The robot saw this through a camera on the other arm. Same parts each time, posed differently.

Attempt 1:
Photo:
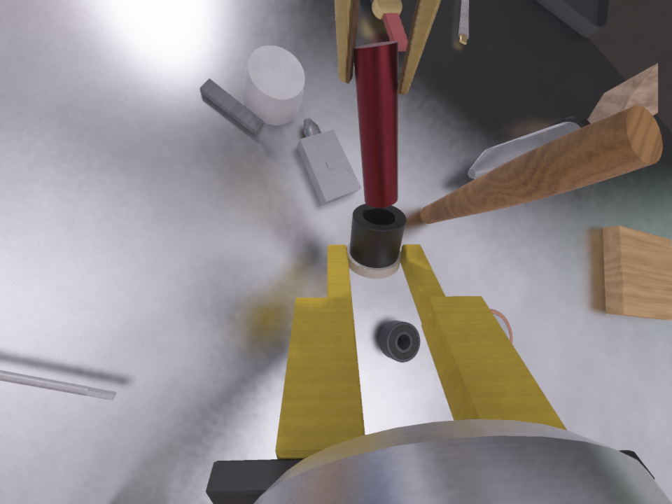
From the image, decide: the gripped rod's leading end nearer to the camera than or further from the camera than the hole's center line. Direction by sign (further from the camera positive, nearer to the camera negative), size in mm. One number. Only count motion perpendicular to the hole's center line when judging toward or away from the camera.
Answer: -4
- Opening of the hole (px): (379, 215)
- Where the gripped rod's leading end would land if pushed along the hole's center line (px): (378, 219)

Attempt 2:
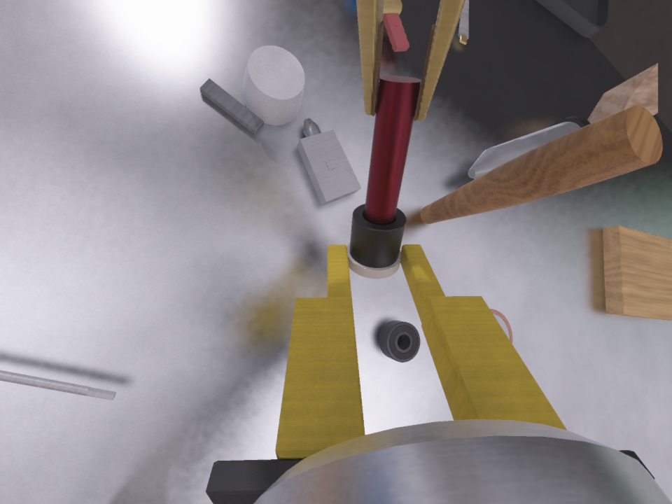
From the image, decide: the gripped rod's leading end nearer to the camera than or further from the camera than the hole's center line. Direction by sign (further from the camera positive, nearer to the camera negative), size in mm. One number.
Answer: 0
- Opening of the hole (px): (379, 215)
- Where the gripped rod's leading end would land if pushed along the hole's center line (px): (379, 215)

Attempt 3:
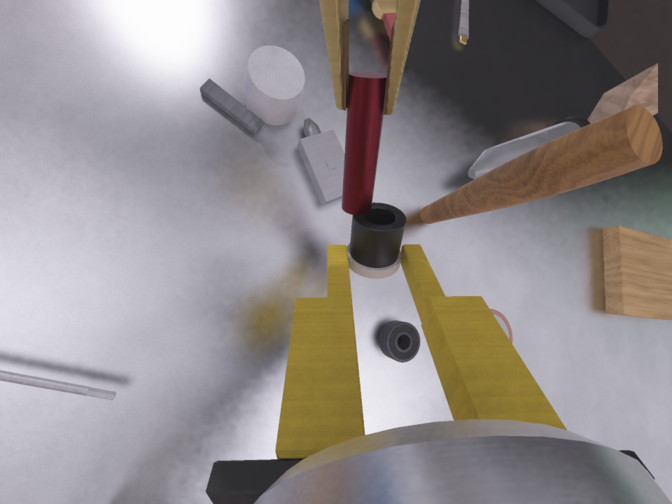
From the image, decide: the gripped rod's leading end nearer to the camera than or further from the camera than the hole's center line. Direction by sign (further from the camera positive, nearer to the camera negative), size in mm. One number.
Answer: 4
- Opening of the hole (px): (379, 215)
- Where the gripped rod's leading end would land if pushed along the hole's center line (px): (356, 207)

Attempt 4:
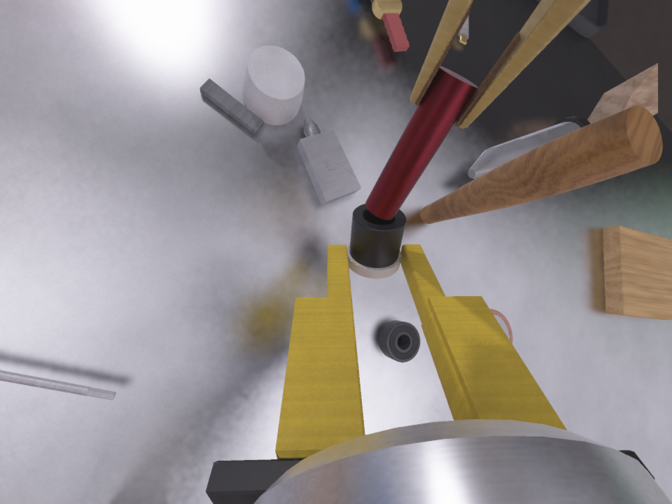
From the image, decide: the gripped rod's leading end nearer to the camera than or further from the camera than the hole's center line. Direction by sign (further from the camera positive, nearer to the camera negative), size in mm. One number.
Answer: -4
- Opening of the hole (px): (379, 215)
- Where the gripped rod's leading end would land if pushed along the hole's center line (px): (378, 220)

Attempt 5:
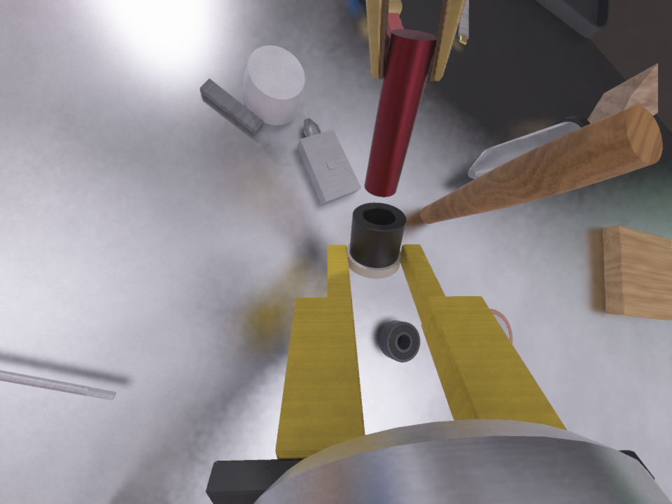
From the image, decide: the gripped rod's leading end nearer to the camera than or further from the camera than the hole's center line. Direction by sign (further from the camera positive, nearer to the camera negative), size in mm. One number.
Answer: 1
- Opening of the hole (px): (379, 215)
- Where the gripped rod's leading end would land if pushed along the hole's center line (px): (376, 213)

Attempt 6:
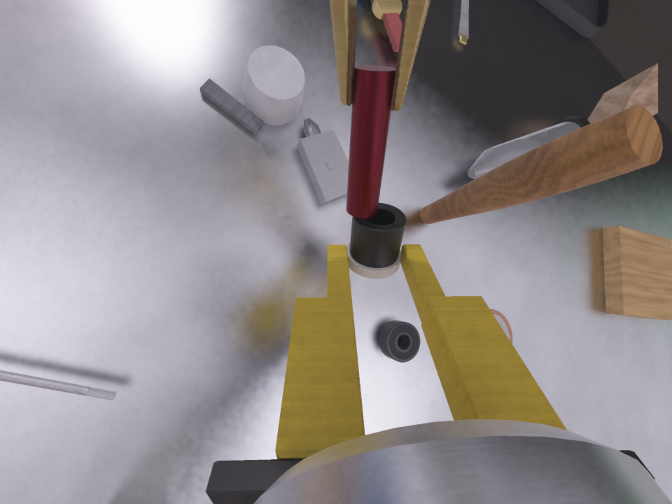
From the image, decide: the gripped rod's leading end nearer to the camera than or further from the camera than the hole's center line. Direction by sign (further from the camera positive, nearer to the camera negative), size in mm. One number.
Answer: -2
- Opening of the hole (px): (379, 215)
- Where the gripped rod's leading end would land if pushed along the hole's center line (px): (361, 215)

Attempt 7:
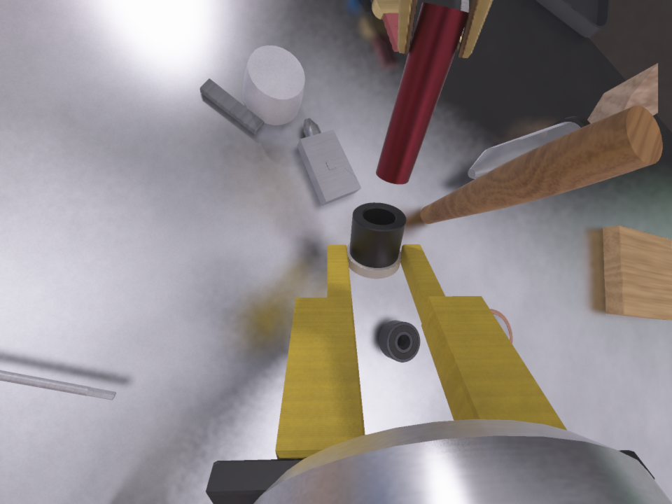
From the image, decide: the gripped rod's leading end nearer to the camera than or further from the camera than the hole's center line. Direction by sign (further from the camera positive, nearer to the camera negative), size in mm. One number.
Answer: 0
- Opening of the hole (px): (379, 215)
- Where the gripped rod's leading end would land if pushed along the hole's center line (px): (385, 216)
